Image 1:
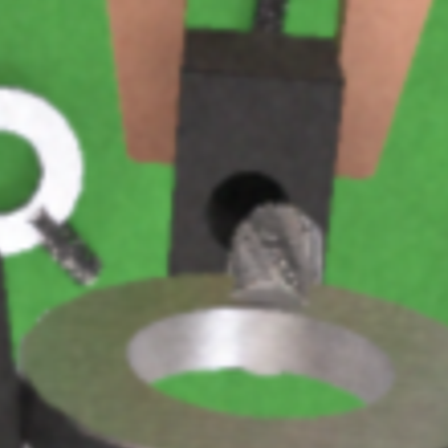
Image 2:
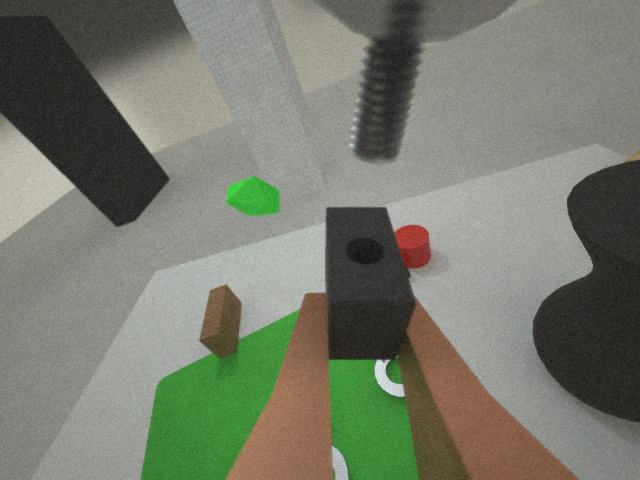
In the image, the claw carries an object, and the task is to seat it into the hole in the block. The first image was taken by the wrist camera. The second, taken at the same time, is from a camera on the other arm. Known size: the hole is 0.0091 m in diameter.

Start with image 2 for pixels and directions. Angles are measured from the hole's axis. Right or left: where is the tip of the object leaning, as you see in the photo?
left

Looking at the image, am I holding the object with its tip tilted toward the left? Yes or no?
Yes

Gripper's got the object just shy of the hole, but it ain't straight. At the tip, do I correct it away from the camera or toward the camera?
Away

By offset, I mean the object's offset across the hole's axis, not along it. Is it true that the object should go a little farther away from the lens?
Yes
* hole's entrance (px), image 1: x=248, y=213
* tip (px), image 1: x=278, y=245
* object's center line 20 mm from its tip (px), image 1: x=266, y=330
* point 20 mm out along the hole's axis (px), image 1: x=251, y=275
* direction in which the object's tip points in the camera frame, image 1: [0.09, -0.46, 0.88]
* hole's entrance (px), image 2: x=365, y=250
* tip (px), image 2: x=373, y=154
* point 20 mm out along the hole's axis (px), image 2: x=376, y=169
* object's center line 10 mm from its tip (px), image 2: x=387, y=82
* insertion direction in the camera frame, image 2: [0.00, 0.75, 0.66]
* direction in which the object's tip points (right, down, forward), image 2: [-0.07, 0.77, 0.64]
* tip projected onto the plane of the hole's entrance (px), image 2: x=358, y=265
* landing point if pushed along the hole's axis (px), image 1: x=271, y=171

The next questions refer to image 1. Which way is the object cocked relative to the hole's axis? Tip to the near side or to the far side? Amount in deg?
near side, 1 degree

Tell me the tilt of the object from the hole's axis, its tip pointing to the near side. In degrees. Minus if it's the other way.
1

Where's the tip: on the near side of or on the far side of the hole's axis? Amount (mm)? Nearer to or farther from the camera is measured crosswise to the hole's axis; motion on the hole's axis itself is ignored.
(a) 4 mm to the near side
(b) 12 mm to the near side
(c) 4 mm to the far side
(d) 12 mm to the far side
a

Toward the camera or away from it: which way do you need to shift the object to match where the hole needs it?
Away
